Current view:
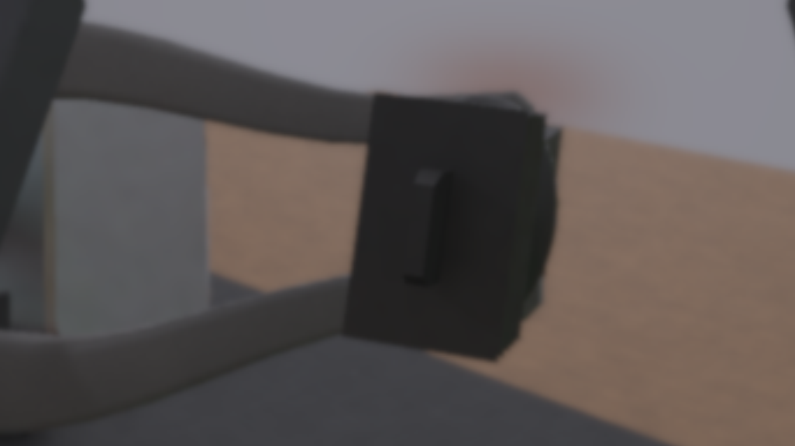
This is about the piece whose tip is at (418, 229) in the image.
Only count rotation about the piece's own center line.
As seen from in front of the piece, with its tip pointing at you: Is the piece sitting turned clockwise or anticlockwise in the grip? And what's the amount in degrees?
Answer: 10° clockwise
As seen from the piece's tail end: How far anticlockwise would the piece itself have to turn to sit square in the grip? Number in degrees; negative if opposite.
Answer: -10
